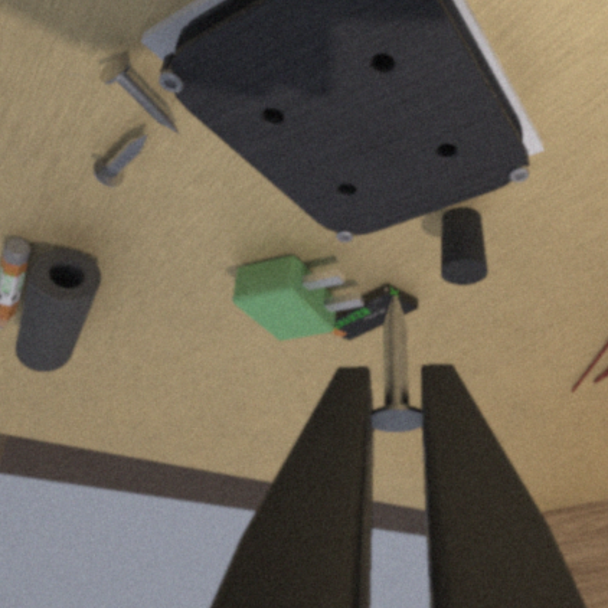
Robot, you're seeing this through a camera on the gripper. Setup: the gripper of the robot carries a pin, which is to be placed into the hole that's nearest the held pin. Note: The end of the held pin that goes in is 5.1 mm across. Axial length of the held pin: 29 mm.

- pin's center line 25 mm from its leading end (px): [396, 404]
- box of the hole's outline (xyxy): [371, 55, 394, 74]
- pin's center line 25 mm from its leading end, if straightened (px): [393, 406]
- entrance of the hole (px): [382, 64]
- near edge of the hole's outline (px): [383, 54]
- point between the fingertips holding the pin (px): [396, 391]
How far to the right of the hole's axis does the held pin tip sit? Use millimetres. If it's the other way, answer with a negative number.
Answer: +4
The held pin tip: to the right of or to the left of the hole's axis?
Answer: right
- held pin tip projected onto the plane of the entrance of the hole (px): [398, 58]
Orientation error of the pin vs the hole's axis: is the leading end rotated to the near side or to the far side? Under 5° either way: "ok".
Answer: ok
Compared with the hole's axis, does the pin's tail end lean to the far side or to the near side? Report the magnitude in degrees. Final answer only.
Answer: near side, 3°
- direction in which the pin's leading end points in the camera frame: [-0.03, -0.84, 0.55]
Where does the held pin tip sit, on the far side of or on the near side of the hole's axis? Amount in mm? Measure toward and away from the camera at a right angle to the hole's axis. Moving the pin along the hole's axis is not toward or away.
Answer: near side, 2 mm
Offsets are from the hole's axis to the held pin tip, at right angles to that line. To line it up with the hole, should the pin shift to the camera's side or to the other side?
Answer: the other side
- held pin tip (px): [394, 295]
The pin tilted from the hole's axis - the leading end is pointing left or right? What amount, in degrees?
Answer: left, 1°
